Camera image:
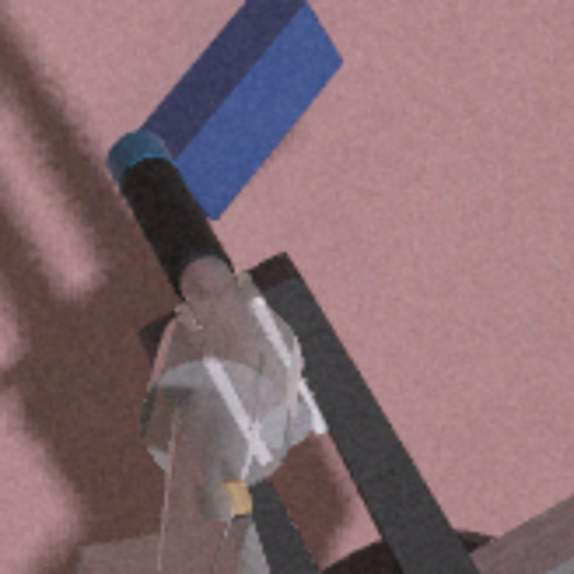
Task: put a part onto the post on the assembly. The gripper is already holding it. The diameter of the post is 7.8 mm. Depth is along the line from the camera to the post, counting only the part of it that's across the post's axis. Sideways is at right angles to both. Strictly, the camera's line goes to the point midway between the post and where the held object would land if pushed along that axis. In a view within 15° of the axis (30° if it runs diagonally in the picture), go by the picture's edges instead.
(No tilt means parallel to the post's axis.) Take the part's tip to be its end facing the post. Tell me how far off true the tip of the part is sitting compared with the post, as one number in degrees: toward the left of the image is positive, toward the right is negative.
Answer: -18°
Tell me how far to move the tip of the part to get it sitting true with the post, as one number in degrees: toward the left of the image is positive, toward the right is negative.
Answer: 18°
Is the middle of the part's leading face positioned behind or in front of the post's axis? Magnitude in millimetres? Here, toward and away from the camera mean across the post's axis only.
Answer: 24.9 mm in front
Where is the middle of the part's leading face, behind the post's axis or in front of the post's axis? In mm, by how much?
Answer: 24.9 mm in front
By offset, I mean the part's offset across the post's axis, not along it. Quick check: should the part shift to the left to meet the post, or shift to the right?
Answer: It should shift to the right.
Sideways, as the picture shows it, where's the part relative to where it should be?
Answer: Too far left
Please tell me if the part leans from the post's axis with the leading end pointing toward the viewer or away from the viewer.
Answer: Away
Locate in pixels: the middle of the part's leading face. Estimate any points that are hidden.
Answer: (230, 359)
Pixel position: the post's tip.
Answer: (286, 425)
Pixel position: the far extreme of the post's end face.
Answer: (296, 443)
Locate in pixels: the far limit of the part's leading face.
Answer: (255, 418)
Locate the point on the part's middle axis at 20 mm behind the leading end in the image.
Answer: (212, 445)
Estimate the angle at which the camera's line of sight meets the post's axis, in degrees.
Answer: 44
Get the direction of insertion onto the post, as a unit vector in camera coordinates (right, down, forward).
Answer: [-0.27, -0.49, 0.83]
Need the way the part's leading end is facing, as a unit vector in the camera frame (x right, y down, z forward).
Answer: [0.16, -0.38, 0.91]
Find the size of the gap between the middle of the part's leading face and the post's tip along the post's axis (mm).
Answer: 11.3
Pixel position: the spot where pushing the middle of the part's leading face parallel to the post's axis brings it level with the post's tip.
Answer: (202, 306)
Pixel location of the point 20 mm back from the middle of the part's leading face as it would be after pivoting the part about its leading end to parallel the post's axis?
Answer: (286, 462)
